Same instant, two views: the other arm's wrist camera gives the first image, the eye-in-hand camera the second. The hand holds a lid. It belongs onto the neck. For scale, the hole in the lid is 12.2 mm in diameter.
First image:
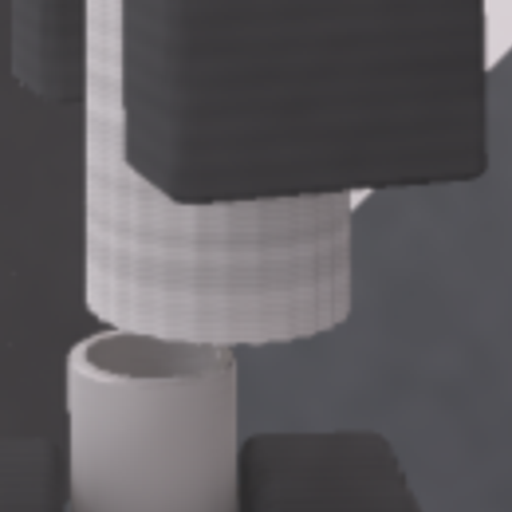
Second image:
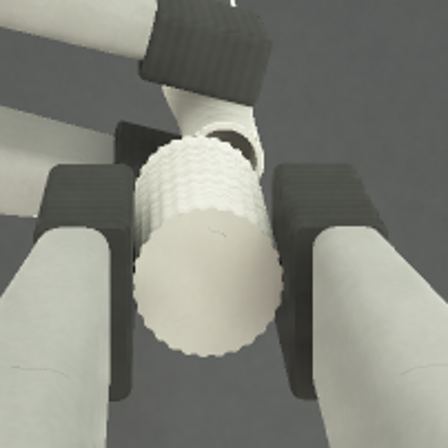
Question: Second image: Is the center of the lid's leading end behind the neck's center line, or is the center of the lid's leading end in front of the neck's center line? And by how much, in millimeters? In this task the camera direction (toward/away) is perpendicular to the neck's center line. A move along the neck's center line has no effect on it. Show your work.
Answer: The second image: leading end at (197, 198), neck at (224, 161)
The first image: leading end at (218, 301), neck at (152, 353)
Let g be the gap along the axis, d the offset away from the second image's camera, and s the offset to the right in the second image
s ≈ -4.2 mm
In the second image it looks 3.8 mm out along the axis: 0.35 g + 0.94 d + 0.04 s = 3.8
In the first image it looks 3.1 mm out along the axis: 0.94 g + 0.15 d + 0.29 s = 3.1
Solving: g = 4.2 mm, d = 2.7 mm
Final answer: Behind, 2.7 mm
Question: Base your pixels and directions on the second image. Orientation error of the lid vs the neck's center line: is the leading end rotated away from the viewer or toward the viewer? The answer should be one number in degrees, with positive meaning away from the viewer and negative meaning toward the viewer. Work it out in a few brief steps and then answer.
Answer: If it were straight, the lid would be seen about 22° from end-on
It's seen about 23° from end-on
Its rear end leans 23 - 22 = 1° away from the viewer, so its leading end points toward the viewer
Final answer: -1
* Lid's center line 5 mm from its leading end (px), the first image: (218, 222)
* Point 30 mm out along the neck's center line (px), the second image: (244, 266)
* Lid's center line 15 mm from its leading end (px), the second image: (204, 252)
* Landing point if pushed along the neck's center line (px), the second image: (195, 185)
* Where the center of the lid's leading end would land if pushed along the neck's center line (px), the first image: (219, 368)
